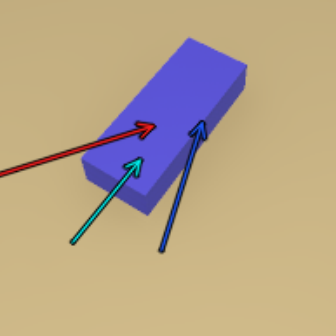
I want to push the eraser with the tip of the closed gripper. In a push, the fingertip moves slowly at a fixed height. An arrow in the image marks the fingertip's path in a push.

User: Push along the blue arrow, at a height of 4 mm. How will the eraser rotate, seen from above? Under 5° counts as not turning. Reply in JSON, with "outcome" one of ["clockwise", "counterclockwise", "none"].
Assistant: {"outcome": "none"}
